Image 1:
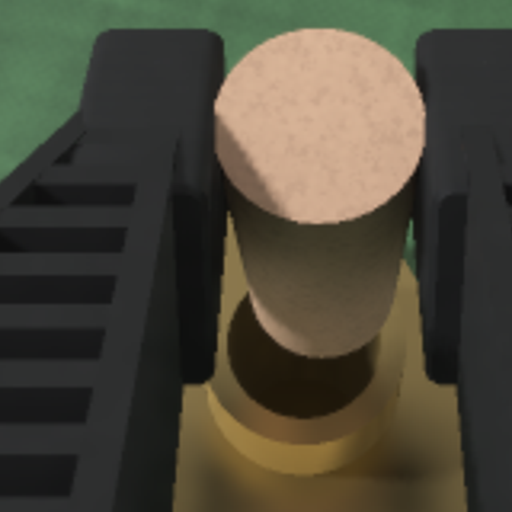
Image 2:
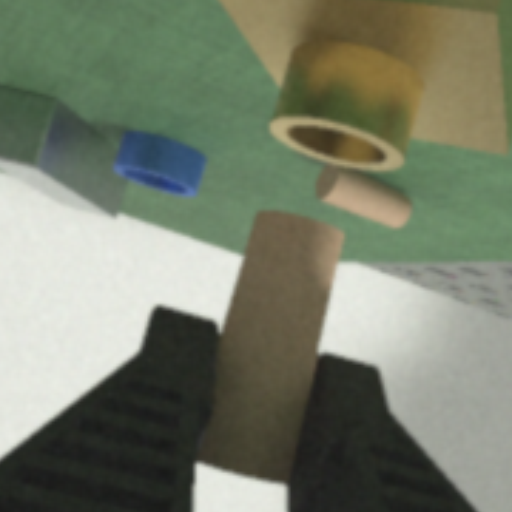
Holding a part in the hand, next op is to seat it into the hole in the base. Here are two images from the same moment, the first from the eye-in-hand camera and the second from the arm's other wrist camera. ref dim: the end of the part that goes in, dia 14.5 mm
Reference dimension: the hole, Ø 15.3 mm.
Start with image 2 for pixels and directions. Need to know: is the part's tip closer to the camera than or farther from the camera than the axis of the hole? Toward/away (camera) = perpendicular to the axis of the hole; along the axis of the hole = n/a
farther
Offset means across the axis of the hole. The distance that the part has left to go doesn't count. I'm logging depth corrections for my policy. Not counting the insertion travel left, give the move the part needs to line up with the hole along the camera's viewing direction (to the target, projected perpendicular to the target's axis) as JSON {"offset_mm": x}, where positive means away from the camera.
{"offset_mm": -0.8}
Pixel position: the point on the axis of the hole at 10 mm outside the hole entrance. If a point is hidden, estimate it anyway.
(317, 210)
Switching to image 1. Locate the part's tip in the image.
(322, 286)
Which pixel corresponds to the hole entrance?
(303, 342)
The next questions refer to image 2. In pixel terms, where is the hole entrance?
(336, 145)
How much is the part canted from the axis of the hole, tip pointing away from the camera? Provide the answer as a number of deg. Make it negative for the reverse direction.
1.5
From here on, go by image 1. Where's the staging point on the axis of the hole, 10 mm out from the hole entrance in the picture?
(304, 307)
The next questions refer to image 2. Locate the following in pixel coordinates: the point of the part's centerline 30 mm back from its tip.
(247, 424)
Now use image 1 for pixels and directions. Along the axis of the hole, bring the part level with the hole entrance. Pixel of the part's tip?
(320, 331)
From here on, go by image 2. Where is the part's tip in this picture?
(299, 225)
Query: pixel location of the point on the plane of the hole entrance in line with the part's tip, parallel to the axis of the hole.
(323, 143)
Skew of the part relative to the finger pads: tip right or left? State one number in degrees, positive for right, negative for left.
-0.5
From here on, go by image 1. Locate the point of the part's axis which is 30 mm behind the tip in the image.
(319, 159)
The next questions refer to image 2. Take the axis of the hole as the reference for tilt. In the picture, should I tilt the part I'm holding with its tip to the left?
No
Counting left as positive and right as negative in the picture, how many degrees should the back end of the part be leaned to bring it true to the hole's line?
1.5°
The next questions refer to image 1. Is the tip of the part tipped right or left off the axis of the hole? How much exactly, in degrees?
right, 1.2°
